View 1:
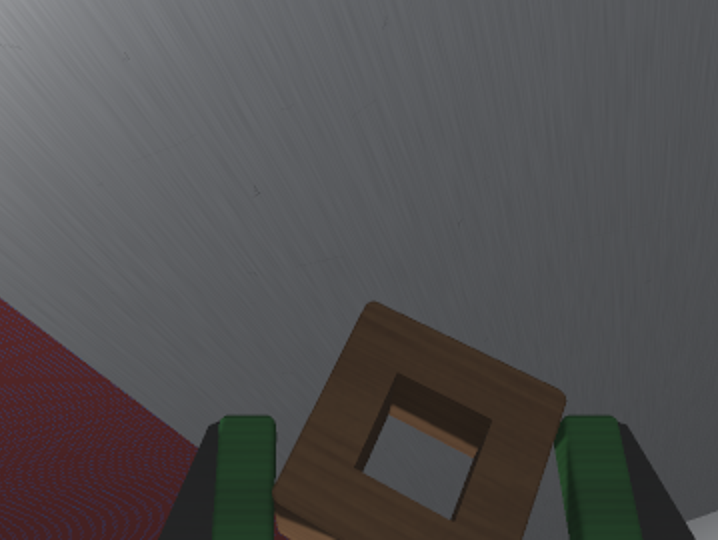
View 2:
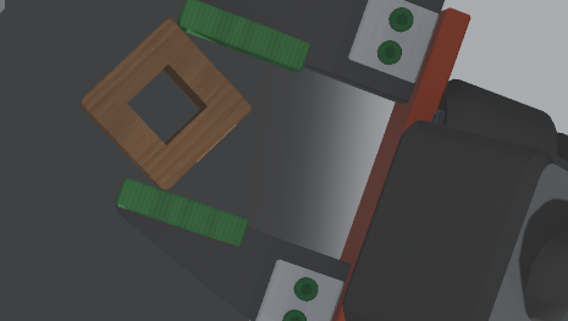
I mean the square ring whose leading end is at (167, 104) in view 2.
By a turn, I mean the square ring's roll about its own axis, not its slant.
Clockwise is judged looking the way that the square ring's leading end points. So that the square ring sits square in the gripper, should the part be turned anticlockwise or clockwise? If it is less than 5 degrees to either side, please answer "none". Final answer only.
clockwise

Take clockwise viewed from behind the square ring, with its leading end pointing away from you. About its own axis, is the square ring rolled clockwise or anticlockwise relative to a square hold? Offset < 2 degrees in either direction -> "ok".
anticlockwise
